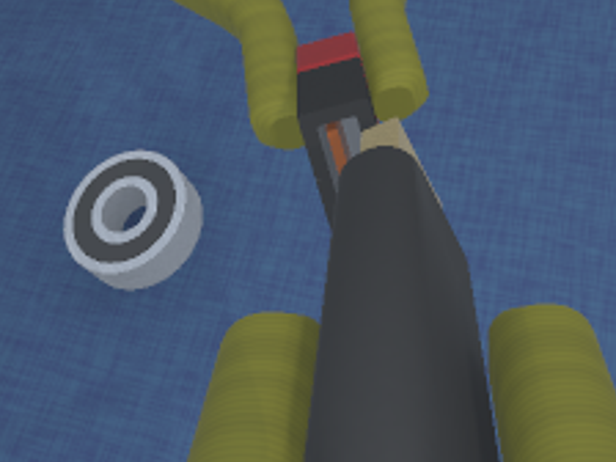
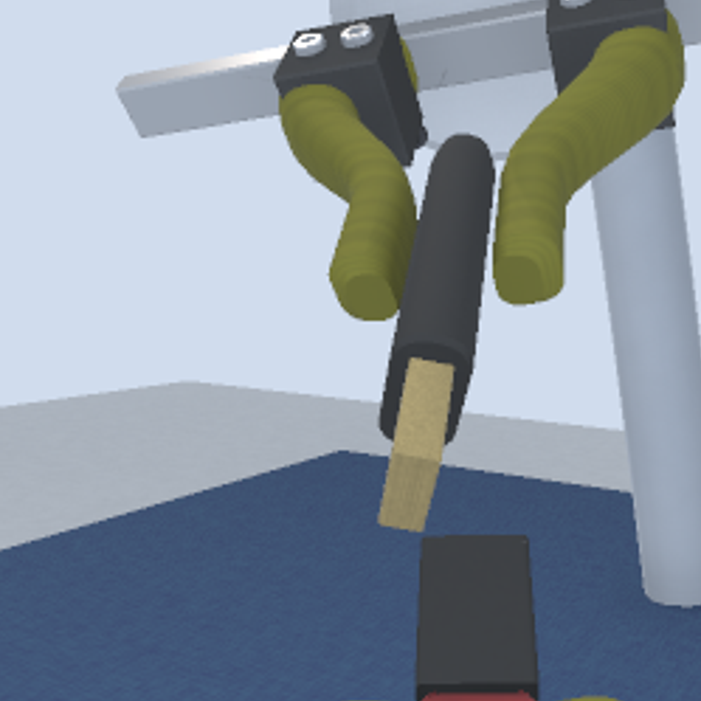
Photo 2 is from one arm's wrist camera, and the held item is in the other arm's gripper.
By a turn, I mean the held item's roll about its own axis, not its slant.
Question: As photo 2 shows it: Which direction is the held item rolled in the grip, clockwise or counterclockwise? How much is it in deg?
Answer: clockwise, 23.5°
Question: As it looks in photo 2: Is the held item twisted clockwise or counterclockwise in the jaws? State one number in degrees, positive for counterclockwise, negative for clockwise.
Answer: -23.5
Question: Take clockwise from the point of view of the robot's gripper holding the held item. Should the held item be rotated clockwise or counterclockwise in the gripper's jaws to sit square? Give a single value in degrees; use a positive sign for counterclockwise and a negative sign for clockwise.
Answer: -23.5
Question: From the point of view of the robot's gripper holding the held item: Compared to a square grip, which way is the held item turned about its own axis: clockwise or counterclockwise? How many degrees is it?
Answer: counterclockwise, 23.5°
